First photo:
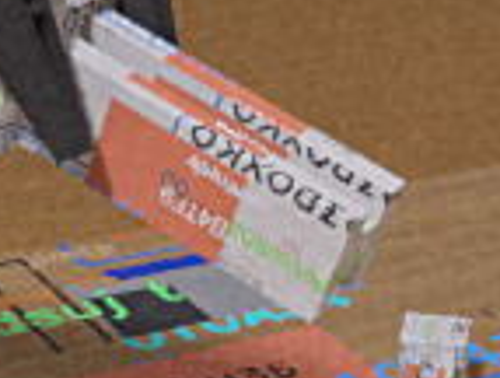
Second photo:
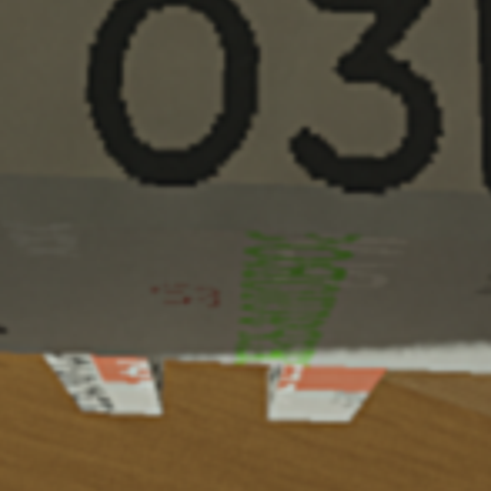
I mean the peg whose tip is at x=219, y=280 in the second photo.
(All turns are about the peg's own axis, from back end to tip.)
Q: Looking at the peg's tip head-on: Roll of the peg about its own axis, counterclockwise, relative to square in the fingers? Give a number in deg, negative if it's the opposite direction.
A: +2
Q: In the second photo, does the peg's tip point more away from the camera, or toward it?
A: Away
